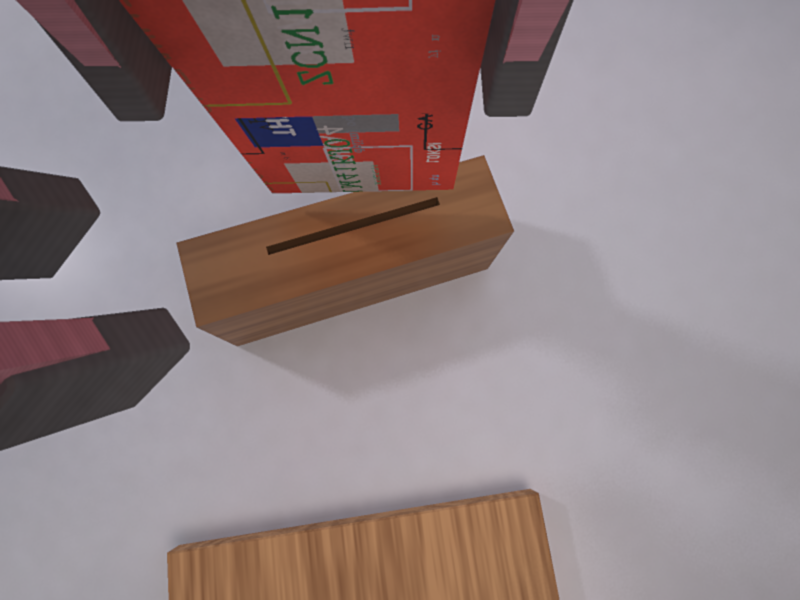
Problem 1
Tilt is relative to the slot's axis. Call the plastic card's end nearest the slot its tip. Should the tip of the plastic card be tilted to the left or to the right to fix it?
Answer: The tip should be tilted to the left.
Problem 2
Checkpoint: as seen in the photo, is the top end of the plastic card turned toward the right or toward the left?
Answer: left
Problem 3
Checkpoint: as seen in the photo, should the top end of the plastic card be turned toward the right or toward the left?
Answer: right
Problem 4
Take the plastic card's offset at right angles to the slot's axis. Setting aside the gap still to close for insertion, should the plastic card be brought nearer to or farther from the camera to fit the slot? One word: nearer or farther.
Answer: nearer
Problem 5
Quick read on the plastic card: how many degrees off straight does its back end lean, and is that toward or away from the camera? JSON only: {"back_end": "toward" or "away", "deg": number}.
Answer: {"back_end": "toward", "deg": 4}
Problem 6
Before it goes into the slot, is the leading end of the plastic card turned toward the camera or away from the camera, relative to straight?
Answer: away
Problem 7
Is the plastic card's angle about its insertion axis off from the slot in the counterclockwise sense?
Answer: No.
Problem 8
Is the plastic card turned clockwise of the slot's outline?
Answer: Yes.
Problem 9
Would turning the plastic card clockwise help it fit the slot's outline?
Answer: No.
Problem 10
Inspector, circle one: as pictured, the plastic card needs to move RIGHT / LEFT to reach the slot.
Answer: Left
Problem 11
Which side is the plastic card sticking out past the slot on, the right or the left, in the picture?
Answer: right
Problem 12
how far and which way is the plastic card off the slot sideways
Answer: 3.8 mm right
